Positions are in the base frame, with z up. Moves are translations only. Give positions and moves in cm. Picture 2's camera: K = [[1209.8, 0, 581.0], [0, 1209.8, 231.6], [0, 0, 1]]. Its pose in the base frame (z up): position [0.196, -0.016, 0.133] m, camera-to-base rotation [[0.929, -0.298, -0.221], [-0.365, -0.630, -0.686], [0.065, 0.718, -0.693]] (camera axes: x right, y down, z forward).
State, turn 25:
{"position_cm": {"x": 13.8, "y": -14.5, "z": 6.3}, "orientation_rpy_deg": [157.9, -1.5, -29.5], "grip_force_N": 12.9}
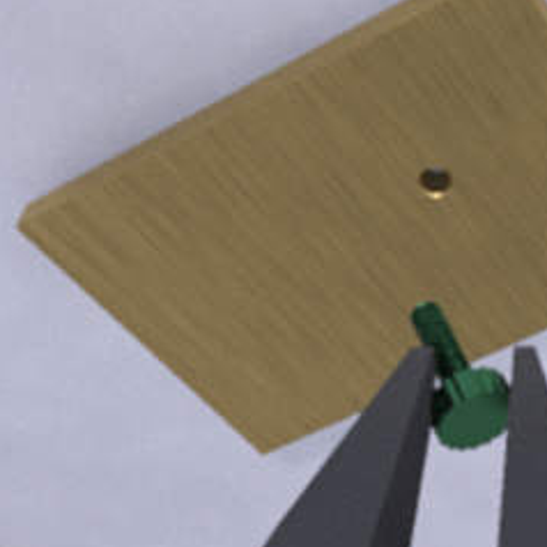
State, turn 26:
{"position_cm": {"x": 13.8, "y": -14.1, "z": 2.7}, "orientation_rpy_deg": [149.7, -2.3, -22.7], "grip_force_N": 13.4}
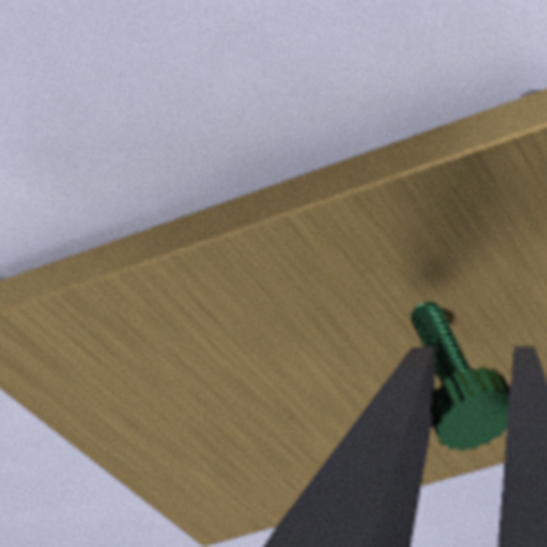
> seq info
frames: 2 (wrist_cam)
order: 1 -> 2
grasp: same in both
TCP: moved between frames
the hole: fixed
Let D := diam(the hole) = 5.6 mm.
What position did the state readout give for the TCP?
{"x": 13.8, "y": -14.1, "z": 2.7}
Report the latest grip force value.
13.4 N
